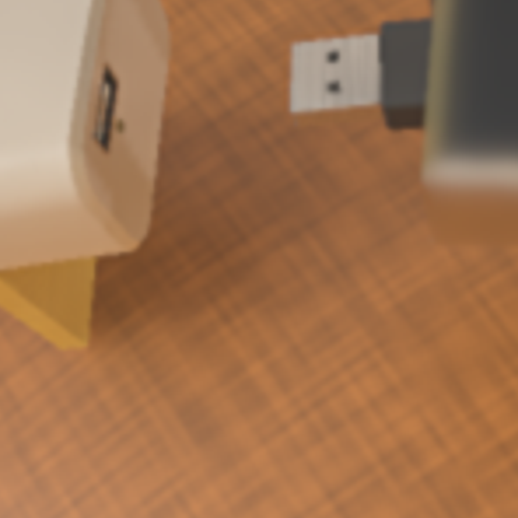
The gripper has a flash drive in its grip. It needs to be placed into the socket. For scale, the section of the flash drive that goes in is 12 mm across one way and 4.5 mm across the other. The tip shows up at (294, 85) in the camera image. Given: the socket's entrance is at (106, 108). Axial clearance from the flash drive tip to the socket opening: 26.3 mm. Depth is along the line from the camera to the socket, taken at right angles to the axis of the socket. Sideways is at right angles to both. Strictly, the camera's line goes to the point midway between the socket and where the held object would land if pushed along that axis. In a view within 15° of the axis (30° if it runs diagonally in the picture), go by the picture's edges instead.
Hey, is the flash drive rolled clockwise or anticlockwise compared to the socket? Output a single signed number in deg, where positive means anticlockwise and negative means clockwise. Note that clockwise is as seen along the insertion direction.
0
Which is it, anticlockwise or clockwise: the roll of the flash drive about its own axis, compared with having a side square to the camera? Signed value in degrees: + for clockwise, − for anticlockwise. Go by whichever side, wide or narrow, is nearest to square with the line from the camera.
+35
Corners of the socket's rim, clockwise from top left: (105, 64), (117, 82), (107, 154), (94, 137)
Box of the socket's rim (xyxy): [94, 64, 117, 154]
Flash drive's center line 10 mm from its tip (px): (367, 77)
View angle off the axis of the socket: 69 degrees
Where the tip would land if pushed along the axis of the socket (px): (111, 107)
